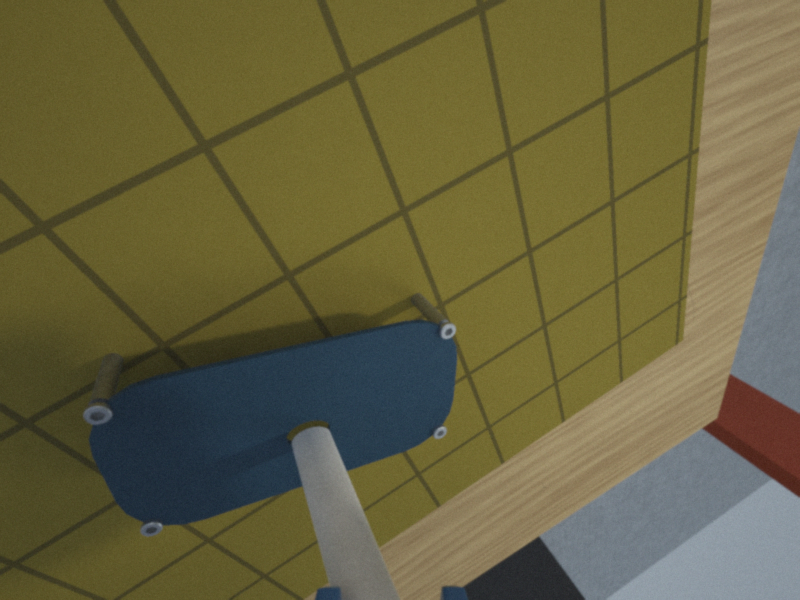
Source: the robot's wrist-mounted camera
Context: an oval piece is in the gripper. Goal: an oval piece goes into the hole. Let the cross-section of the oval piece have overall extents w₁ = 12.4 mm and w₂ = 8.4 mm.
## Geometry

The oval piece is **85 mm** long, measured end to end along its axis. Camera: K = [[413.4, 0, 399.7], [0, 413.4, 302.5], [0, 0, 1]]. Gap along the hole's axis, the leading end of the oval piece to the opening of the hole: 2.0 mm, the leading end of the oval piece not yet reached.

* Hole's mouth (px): (308, 433)
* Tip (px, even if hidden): (310, 437)
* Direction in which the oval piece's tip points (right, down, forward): [-0.39, -0.31, 0.87]
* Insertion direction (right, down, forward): [-0.39, -0.45, 0.80]
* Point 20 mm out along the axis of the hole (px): (324, 482)
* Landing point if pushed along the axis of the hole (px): (309, 433)
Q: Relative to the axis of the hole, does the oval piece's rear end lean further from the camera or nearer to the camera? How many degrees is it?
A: Nearer, 9°
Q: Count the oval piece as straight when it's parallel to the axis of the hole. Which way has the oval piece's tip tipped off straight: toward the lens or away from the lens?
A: Away from the lens, by 9°.
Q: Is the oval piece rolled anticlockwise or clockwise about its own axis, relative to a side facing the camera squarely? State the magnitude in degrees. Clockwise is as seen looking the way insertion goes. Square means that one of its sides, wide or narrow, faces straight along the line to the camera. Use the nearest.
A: Clockwise, 8°
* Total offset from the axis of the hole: 0.2 mm
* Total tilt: 9°
